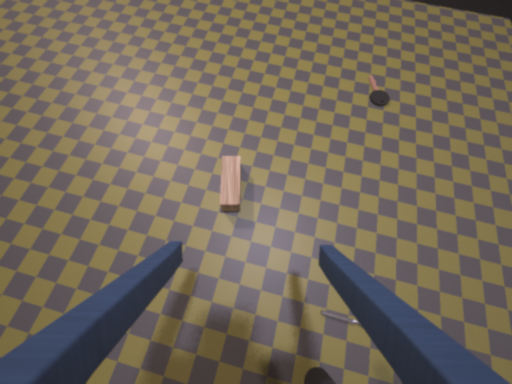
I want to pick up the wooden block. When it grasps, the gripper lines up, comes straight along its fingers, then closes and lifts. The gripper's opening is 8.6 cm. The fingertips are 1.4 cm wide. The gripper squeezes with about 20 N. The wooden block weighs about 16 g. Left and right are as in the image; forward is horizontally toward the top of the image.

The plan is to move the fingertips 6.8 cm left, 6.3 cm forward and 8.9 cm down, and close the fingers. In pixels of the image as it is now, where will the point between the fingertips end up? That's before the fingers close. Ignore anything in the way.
(189, 202)

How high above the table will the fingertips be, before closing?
0.6 cm

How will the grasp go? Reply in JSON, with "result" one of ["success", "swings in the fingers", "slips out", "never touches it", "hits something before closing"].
{"result": "hits something before closing"}

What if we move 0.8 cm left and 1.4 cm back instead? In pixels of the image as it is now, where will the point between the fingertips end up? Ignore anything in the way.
(238, 278)

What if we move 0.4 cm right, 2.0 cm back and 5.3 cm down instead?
(256, 284)
